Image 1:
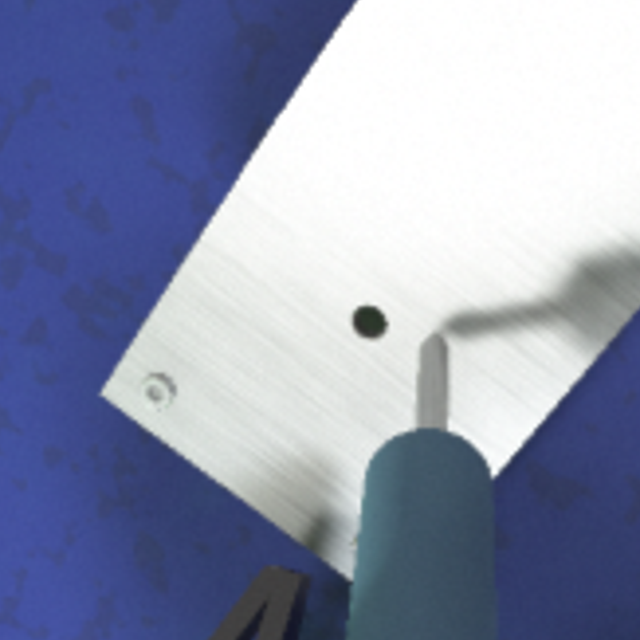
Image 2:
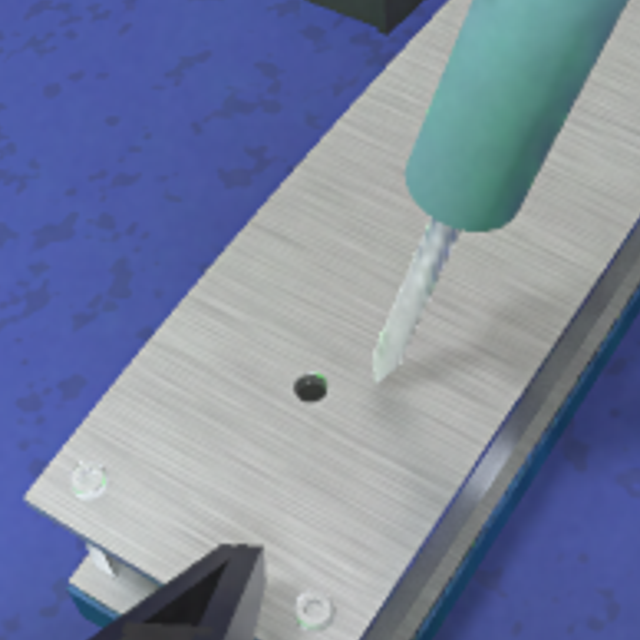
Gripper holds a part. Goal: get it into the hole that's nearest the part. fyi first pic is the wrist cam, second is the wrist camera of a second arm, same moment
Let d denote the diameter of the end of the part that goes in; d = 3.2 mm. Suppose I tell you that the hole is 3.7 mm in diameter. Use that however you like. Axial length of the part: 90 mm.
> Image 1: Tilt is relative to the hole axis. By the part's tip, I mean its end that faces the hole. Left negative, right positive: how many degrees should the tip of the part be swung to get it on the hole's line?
14.5°

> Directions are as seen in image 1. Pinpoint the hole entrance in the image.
(369, 322)

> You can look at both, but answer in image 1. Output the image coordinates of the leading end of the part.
(435, 333)

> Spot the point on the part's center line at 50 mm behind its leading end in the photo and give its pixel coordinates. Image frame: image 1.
(424, 576)

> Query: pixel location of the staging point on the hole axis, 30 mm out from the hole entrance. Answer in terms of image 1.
(272, 444)

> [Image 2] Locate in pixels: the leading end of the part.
(376, 381)

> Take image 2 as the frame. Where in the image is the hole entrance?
(311, 387)

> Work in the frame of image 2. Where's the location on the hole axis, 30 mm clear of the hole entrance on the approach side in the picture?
(293, 219)

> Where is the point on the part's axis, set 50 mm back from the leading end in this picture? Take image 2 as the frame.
(517, 68)

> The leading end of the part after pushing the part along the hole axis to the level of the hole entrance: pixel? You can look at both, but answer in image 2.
(376, 384)

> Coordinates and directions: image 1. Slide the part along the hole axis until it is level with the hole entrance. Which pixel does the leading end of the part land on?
(436, 330)

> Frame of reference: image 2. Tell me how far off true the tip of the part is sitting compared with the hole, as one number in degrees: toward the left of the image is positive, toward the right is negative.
14.5°

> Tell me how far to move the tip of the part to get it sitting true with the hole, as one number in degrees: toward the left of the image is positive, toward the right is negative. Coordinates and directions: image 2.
-14.5°

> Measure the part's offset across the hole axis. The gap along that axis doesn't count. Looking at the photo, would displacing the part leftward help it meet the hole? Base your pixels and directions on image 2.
Yes
